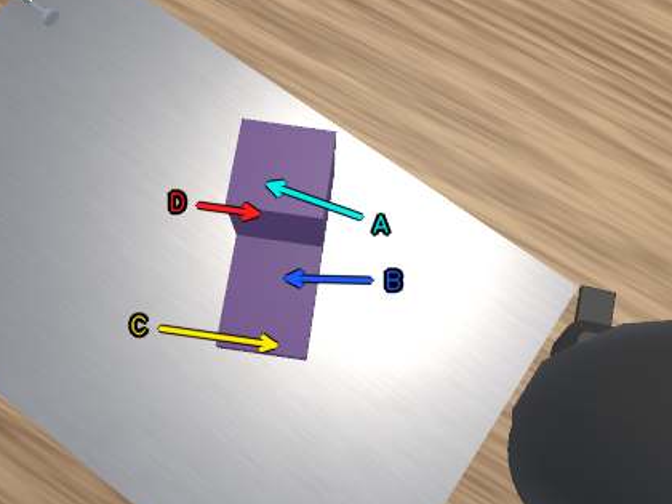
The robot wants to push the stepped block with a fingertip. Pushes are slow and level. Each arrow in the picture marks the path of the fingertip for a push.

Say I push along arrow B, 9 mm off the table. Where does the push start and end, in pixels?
From (370, 280) to (287, 278)

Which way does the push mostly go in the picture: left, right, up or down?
left

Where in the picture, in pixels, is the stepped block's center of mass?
(282, 209)

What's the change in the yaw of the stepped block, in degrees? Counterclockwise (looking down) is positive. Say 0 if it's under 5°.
-32
